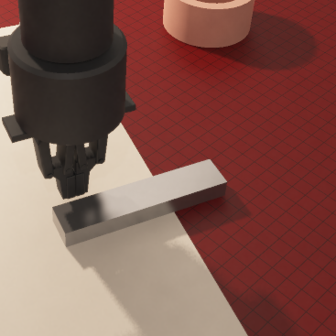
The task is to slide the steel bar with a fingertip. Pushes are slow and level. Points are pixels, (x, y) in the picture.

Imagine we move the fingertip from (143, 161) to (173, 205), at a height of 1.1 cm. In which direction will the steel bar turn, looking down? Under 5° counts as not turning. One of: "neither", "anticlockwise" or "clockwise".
clockwise
